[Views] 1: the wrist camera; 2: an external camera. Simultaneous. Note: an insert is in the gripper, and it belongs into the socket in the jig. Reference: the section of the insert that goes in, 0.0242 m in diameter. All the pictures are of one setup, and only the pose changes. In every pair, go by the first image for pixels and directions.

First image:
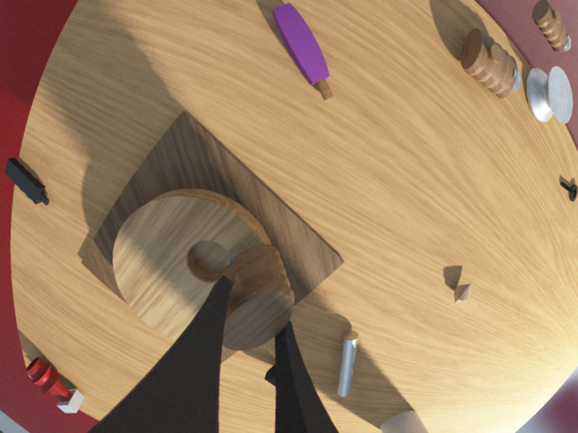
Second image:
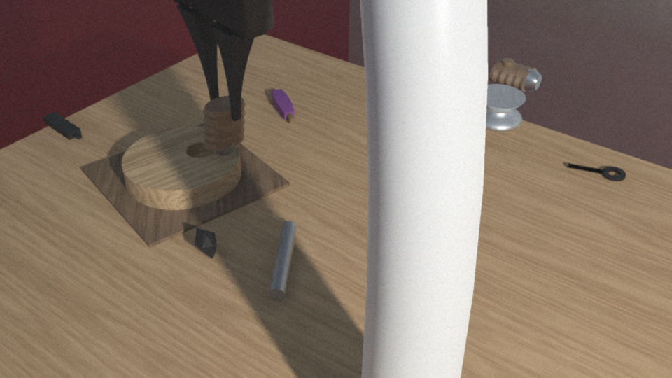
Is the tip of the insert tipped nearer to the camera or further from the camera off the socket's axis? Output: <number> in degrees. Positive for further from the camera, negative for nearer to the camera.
0
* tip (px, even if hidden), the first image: (247, 263)
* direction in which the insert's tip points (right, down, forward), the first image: [-0.19, -0.33, 0.92]

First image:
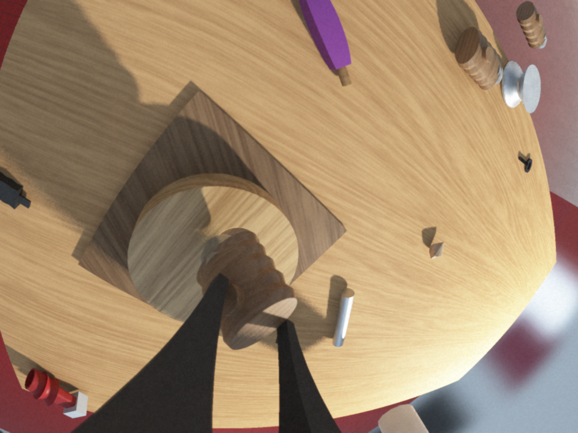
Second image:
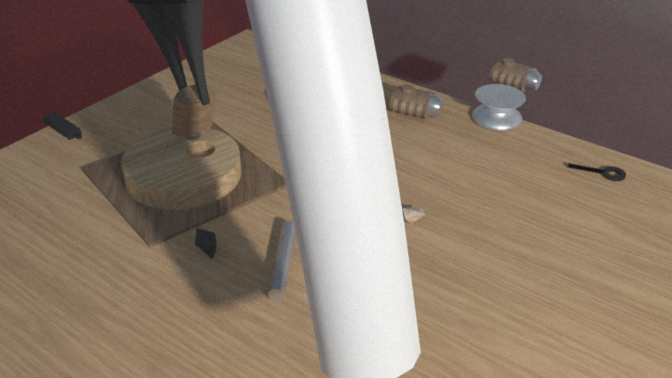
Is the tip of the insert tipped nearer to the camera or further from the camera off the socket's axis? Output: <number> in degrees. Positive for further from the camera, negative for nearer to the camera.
-13
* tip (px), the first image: (219, 246)
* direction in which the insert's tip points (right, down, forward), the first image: [-0.51, -0.58, 0.63]

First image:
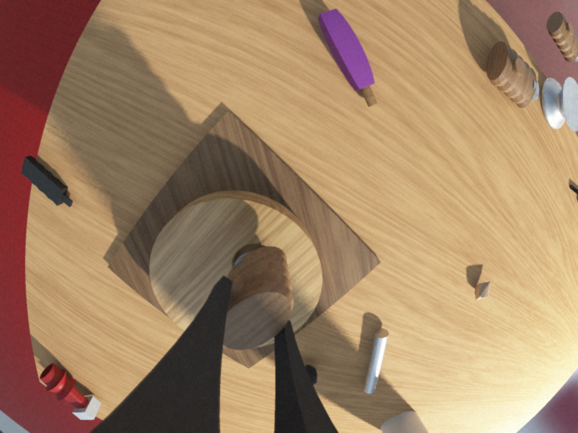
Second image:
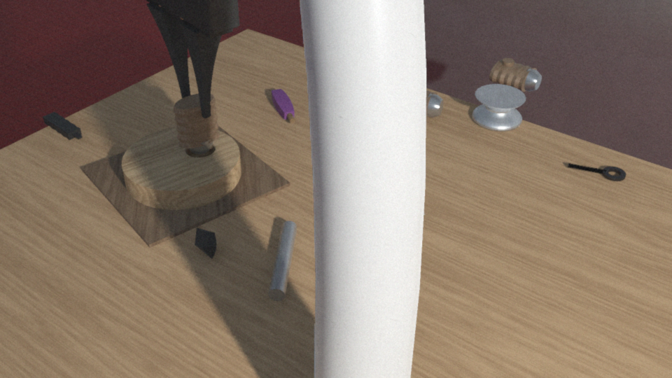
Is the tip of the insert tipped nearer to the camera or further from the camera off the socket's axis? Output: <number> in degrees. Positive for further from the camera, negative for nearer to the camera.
0
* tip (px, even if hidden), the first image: (256, 265)
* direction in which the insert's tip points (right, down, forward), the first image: [-0.08, -0.29, 0.95]

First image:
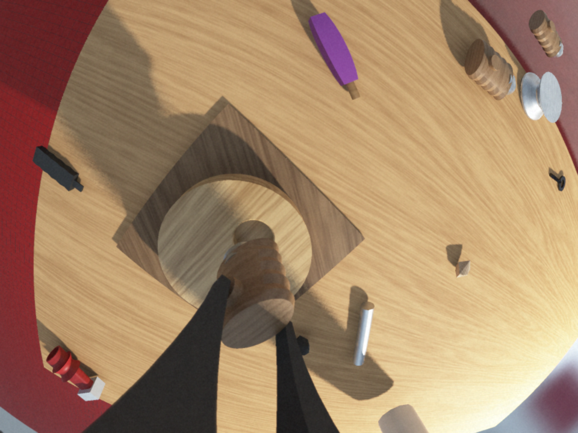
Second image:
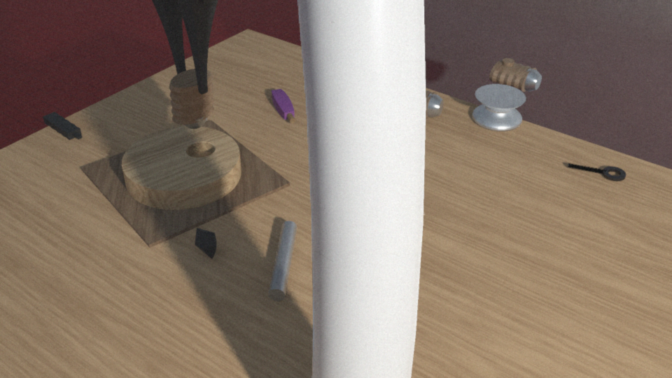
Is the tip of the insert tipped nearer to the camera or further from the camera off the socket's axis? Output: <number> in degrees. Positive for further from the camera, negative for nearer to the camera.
-8
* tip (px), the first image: (245, 253)
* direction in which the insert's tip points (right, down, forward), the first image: [-0.21, -0.47, 0.86]

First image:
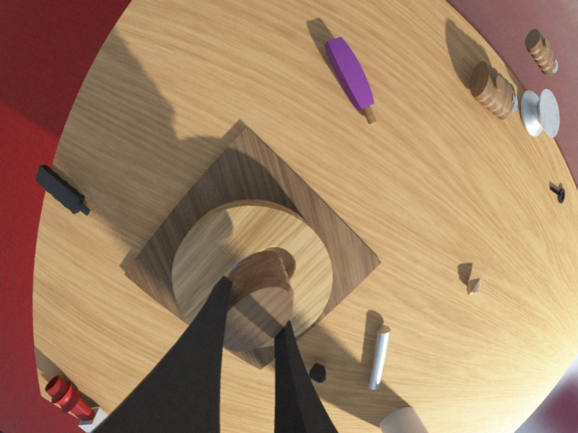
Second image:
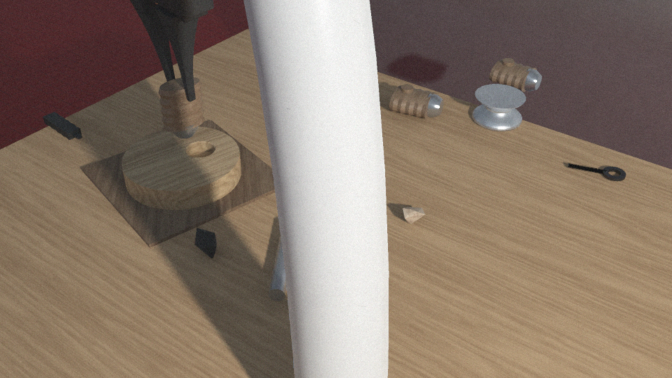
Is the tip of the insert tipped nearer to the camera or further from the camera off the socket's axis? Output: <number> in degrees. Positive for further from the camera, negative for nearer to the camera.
3
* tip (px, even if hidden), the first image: (251, 272)
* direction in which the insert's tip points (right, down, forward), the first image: [-0.15, -0.19, 0.97]

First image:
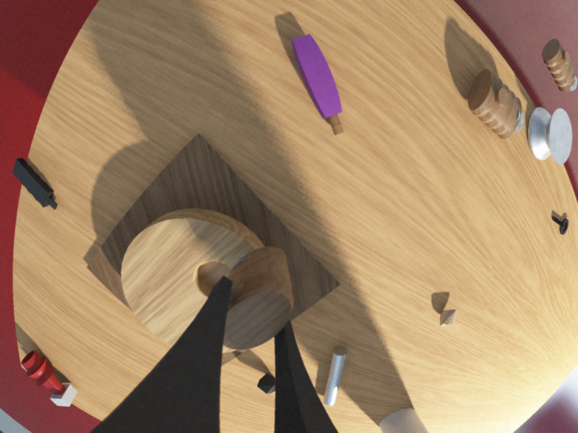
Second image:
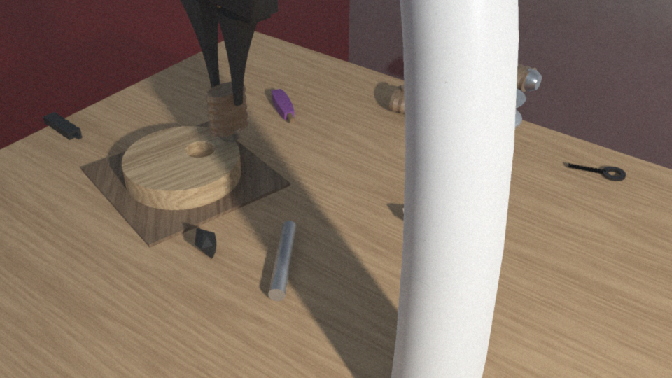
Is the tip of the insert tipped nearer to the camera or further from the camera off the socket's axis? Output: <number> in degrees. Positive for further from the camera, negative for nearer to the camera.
0
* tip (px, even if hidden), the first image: (256, 265)
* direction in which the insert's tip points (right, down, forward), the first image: [-0.08, -0.29, 0.95]
